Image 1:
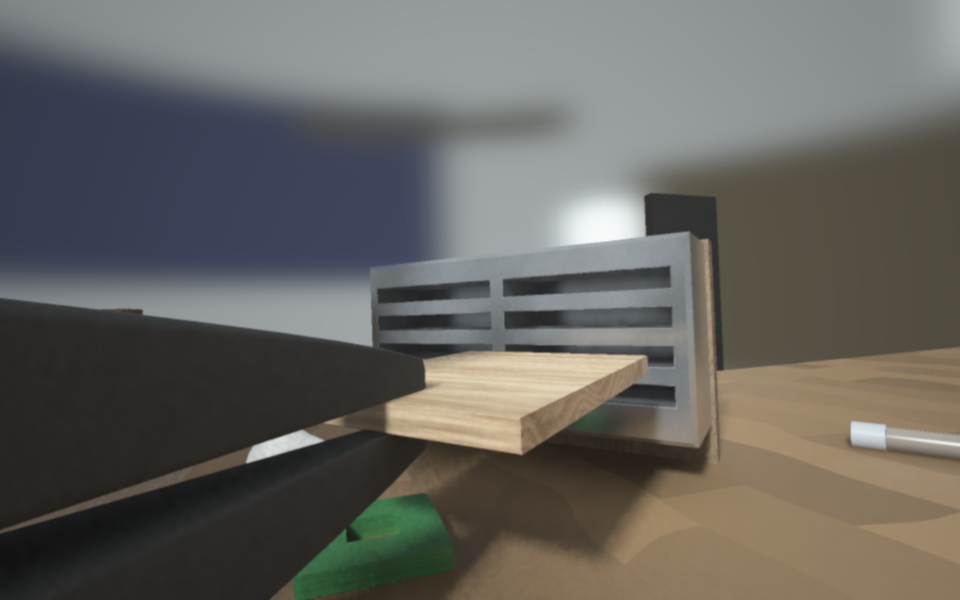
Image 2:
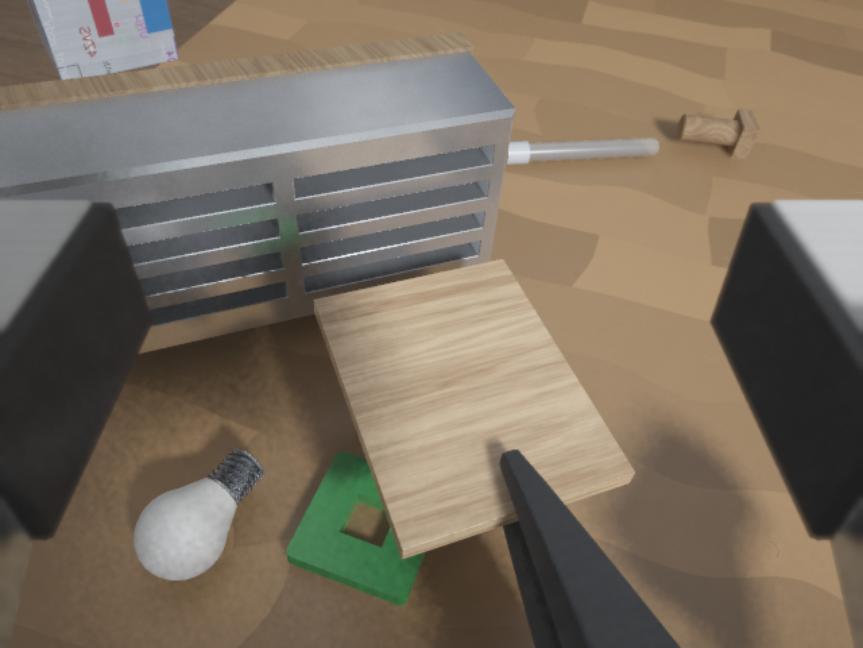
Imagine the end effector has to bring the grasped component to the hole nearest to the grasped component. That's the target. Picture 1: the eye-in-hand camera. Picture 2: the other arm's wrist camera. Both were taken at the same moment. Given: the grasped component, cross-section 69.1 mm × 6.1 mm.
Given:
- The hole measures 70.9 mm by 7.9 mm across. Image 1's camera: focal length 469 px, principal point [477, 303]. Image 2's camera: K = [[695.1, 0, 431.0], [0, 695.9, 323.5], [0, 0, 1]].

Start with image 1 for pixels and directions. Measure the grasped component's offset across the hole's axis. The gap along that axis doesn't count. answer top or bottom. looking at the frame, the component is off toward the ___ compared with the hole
top

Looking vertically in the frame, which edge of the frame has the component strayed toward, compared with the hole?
The top edge

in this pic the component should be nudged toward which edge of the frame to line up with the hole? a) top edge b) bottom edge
b

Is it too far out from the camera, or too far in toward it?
Too far out from the camera, 2.7 mm.
